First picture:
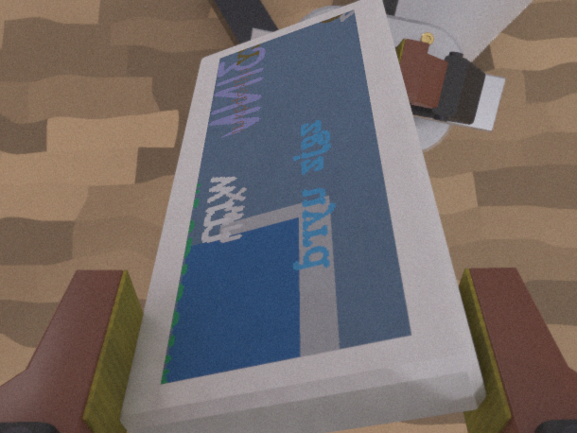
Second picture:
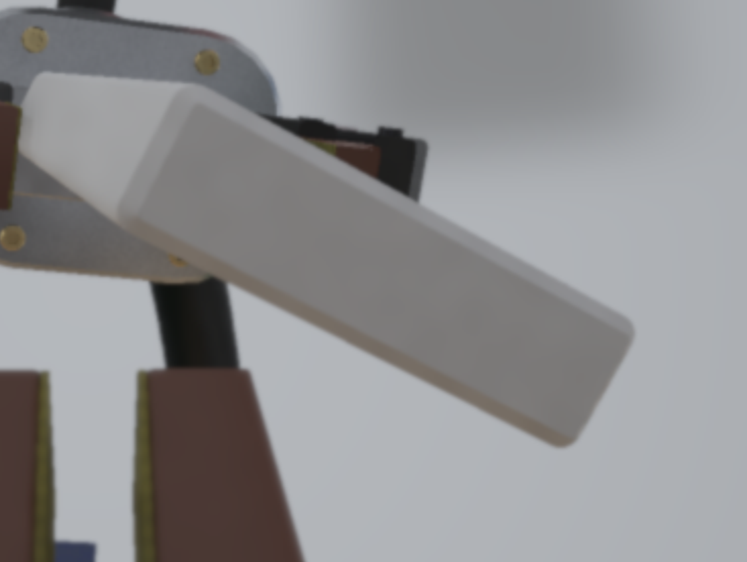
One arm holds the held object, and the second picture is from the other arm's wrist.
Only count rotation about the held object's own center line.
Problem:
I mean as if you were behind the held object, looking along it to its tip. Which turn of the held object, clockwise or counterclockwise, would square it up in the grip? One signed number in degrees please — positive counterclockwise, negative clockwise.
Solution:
-20
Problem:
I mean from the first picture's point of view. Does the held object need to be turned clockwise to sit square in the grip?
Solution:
yes
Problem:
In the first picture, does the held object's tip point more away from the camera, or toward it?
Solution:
away
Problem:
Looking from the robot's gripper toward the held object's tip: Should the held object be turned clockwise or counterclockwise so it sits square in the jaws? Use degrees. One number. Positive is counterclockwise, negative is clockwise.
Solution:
-20
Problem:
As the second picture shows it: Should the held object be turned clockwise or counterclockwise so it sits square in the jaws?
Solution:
counterclockwise
